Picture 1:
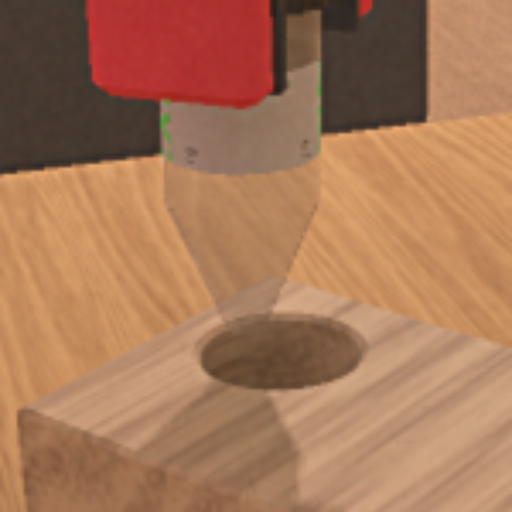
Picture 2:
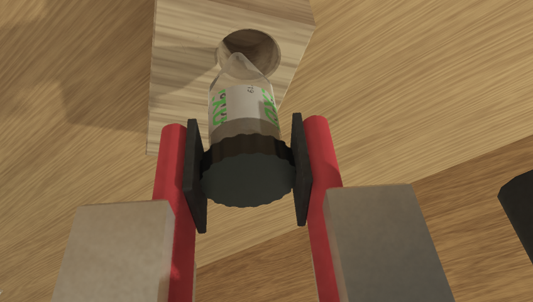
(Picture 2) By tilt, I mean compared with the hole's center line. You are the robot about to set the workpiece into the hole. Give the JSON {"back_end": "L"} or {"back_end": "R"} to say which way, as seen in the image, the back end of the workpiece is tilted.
{"back_end": "R"}
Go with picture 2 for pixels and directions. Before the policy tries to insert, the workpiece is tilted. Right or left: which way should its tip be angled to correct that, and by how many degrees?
Right, 2 degrees
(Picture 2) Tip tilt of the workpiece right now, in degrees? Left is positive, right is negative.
+2°
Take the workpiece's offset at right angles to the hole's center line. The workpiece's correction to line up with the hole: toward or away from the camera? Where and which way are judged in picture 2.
Away
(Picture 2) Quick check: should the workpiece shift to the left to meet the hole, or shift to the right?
It should shift to the right.
